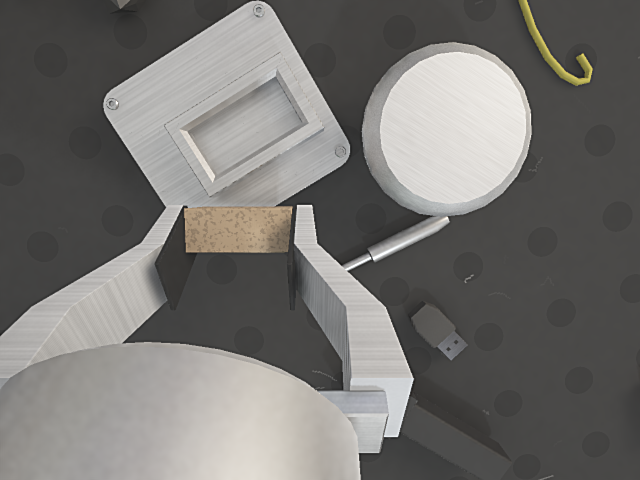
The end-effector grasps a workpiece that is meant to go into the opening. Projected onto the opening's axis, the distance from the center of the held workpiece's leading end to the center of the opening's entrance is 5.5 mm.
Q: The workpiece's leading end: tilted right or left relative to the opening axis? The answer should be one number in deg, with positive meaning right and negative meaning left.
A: 0

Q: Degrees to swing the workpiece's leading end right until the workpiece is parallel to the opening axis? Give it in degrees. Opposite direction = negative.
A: 0

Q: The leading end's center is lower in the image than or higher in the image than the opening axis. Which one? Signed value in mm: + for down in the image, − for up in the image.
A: 41

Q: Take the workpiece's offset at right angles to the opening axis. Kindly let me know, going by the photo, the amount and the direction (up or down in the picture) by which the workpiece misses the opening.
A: Down, 41 mm

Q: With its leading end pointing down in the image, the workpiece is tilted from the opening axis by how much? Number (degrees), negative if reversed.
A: 1

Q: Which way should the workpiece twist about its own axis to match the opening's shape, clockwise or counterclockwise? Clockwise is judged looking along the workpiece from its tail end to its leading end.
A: counterclockwise

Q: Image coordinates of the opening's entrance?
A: [244, 126]

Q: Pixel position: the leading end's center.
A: [250, 225]

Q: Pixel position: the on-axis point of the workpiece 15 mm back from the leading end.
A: [243, 228]

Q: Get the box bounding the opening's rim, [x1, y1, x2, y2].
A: [185, 74, 302, 176]

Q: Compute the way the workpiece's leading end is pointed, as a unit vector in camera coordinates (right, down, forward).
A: [-0.02, -0.12, 0.99]

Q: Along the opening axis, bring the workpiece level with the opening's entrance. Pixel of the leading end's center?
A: [252, 223]

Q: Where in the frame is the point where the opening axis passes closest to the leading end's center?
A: [241, 123]
